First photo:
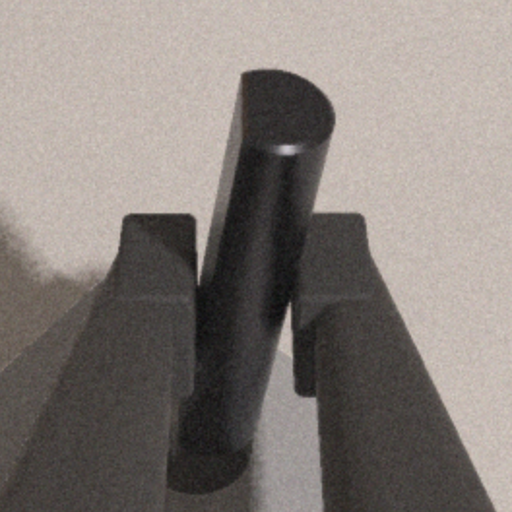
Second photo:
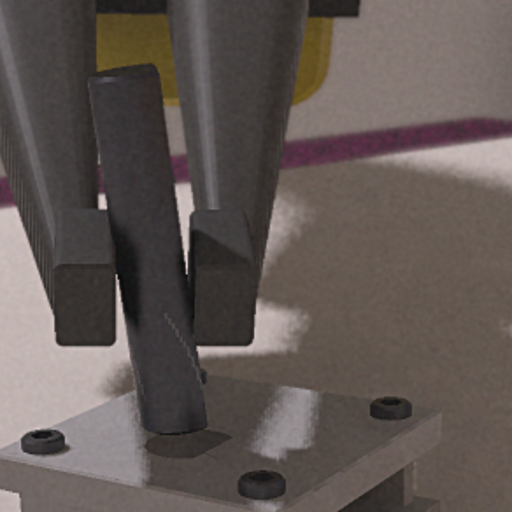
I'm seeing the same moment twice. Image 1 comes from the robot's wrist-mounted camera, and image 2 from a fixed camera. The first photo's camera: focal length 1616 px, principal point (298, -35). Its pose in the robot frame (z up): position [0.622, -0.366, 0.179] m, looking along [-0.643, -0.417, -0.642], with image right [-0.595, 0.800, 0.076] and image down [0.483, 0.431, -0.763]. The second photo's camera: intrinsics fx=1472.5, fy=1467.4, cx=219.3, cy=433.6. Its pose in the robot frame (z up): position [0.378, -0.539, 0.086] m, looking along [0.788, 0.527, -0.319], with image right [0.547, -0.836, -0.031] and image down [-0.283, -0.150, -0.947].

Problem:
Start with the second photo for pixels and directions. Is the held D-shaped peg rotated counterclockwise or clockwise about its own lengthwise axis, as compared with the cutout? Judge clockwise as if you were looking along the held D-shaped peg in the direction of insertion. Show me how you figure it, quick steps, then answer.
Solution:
Across its bottom, its midline runs from (153, 425) to (210, 416)
Matched to the cutout, that would run from (158, 418) to (205, 423)
So it's rolled about 38° counterclockwise
Answer: Counterclockwise

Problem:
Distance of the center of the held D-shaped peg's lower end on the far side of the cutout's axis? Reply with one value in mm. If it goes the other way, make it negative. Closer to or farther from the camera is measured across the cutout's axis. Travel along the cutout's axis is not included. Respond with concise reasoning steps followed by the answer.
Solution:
The second photo: bottom at (182, 421), cutout at (190, 443)
The first photo: bottom at (207, 414), cutout at (196, 444)
Let g be the gap along the axis, d the offset away from the second photo's camera, and s the offset to the right in the second photo
s ≈ -1.0 mm
In the second photo it looks 3.2 mm out along the axis: 0.95 g + 0.32 d = 3.2
In the first photo it looks 3.2 mm out along the axis: 0.55 g - 0.84 d + 0.02 s = 3.2
Solving: g = 3.8 mm, d = -1.3 mm
Answer: -1.3

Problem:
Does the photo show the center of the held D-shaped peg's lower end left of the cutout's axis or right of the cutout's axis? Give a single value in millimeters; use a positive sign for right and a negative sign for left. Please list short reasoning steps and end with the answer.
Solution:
Bottom at (182, 421), cutout at (190, 443)
Gap along the axis ≈ 3.8 mm
Pushed straight in, it lands at (183, 447)
Its miss has a component of 7.3 px left
Scale that way ≈ 7.19 px/mm
Offset = 7.3 / 7.19 = 1.0 mm
Answer: -1.0

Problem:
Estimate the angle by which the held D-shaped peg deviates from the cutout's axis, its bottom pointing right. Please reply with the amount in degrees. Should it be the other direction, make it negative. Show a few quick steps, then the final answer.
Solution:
Bottom at (182, 421)
30 mm back along its center line: (151, 208)
If it were straight, that would be at (173, 204)
The difference has a component of 21.6 px left
At about 7.64 px/mm, that's 21.6 / 7.64 = 2.8 mm
Its back end leans asin(2.8 / 30) = 5° that way, so its bottom points right
Answer: 5

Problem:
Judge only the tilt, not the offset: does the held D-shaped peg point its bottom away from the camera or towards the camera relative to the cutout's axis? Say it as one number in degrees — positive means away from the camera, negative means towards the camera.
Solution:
2

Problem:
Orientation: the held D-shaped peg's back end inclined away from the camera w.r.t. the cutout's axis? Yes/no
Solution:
No
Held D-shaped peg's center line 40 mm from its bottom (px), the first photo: (263, 164)
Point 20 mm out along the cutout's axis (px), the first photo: (202, 335)
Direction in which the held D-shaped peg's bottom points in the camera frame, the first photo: [-0.17, 0.78, 0.61]
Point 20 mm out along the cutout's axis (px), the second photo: (184, 304)
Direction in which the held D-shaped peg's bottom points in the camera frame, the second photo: [0.12, 0.93, 0.35]
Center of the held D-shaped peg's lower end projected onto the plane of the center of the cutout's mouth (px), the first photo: (206, 434)

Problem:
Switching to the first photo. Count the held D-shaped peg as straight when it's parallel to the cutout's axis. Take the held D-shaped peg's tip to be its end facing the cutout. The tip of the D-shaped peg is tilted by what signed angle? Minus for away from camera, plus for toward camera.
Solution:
+2°

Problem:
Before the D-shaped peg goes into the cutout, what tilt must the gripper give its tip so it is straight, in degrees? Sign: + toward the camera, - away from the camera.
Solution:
-2°

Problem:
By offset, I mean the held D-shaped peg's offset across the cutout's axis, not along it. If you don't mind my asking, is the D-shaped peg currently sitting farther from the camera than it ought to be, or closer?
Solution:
farther

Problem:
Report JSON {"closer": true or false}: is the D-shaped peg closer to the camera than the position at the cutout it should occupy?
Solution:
{"closer": false}
